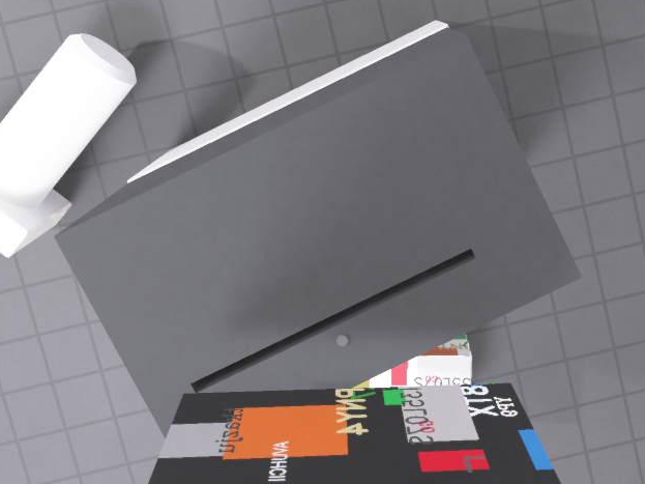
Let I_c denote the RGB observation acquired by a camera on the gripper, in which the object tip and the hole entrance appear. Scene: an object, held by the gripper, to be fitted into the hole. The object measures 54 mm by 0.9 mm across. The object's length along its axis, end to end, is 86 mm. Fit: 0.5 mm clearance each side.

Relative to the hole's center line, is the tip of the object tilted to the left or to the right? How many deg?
left, 3.3°
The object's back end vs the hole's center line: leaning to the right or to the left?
right
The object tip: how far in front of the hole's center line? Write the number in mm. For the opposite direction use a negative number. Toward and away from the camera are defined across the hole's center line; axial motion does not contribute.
-7.6
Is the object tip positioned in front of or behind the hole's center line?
behind
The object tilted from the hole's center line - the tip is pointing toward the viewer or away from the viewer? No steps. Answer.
away
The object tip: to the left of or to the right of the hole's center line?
right
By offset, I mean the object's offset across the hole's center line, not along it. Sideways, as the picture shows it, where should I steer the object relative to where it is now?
Further left
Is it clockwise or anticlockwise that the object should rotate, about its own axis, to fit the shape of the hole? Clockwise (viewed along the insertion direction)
anticlockwise
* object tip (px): [350, 390]
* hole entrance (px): [332, 321]
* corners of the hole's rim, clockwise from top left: [192, 382], [469, 249], [473, 259], [197, 392]
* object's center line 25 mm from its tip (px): [354, 471]
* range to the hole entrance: 15.2 cm
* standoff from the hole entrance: 9.6 mm
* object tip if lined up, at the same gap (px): [329, 343]
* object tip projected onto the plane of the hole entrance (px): [352, 364]
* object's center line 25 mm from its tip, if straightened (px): [343, 476]
